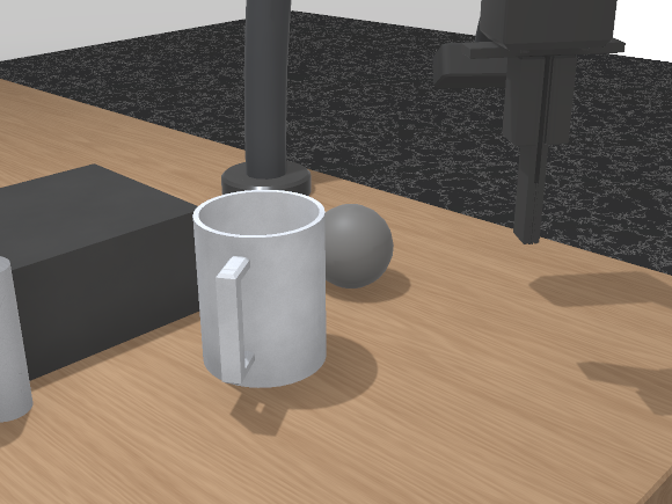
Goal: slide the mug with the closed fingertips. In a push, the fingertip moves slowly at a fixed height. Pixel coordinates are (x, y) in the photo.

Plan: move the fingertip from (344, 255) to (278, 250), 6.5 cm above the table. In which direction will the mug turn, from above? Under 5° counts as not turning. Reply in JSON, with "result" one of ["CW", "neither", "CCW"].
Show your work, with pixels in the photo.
In the photo, it goes mostly left.
The center of mass is at (259, 299). Projected to the push's height, it's at (258, 271).
The push's line passes above the center of mass.
Pushing left, above the center of mass, turns it counterclockwise.
Answer: {"result": "CCW"}
